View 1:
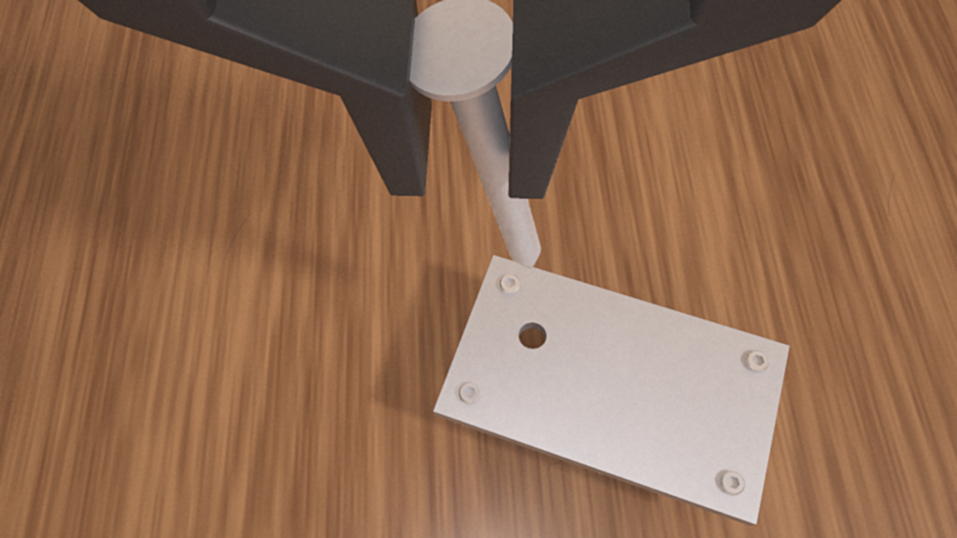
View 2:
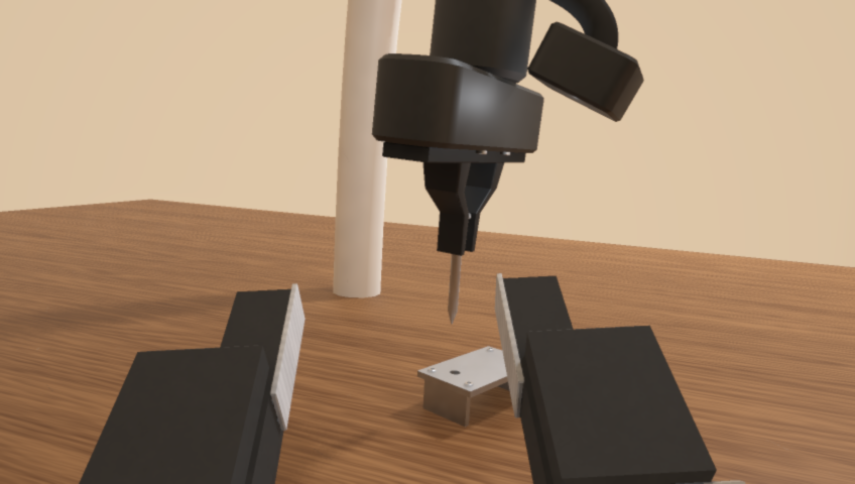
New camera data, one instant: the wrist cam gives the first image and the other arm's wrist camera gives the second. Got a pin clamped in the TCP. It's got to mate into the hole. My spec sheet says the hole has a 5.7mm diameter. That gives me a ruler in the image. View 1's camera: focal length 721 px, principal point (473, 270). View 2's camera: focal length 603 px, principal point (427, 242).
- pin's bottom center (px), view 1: (530, 266)
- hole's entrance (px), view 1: (532, 335)
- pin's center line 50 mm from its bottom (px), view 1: (474, 98)
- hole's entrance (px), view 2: (455, 372)
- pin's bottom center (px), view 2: (451, 323)
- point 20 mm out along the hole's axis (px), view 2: (457, 335)
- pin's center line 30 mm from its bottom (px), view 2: (455, 269)
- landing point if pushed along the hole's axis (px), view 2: (448, 372)
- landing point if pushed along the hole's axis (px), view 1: (525, 321)

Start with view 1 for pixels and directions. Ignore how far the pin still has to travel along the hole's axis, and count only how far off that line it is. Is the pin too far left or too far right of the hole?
left

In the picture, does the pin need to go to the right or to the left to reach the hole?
It needs to go to the right.

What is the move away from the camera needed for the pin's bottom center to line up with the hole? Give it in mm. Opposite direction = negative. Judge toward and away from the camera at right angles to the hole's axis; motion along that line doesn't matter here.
-2.8

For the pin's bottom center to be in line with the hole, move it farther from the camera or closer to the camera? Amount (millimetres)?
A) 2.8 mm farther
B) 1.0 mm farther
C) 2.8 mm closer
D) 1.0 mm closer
C

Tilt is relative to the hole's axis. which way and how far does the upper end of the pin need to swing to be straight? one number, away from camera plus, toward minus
+5°

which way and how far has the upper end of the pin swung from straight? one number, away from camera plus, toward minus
-5°

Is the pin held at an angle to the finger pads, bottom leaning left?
no

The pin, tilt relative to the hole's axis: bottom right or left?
right

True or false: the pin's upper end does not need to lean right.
false
